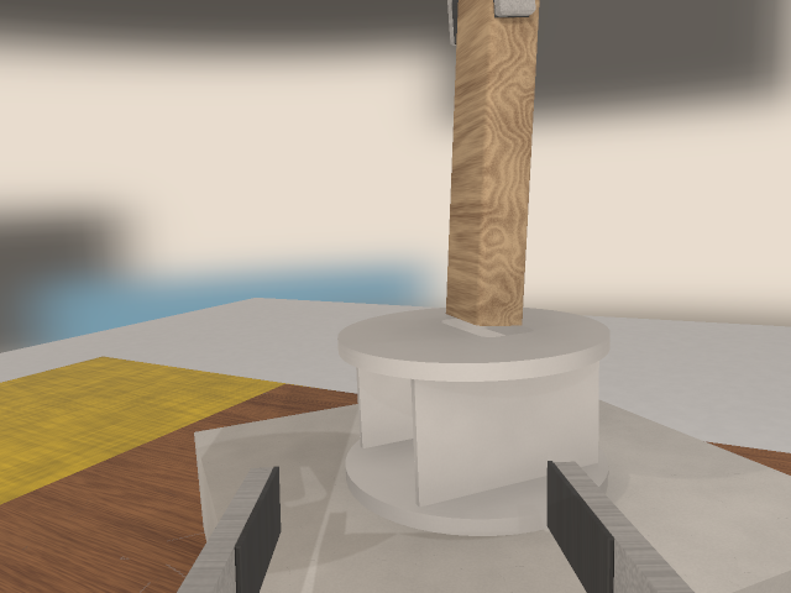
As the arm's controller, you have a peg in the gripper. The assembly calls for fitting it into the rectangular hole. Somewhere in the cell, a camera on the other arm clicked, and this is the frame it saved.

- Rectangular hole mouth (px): (484, 325)
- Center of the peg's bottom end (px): (481, 319)
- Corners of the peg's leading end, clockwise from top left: (443, 313), (485, 312), (525, 325), (477, 326)
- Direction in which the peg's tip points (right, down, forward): [-0.03, 0.99, 0.11]
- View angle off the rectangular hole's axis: 78°
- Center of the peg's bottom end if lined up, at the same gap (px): (484, 319)
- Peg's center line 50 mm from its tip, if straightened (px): (479, 203)
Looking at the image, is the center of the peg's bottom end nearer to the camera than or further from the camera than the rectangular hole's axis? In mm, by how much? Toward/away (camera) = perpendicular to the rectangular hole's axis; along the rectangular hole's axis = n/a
Unclear from this view: somewhere between 2.0 mm nearer and 9.0 mm further. I'd look again from closer, or from another side.
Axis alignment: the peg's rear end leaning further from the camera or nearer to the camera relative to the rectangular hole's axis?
Further
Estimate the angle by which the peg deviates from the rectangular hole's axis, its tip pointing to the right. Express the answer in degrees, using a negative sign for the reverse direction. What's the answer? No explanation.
-4
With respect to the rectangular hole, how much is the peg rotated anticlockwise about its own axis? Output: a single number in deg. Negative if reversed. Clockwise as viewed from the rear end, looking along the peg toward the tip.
-7
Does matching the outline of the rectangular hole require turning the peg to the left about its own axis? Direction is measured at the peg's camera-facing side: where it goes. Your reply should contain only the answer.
No
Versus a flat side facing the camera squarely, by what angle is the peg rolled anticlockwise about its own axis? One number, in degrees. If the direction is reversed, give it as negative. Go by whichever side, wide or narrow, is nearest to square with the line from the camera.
24
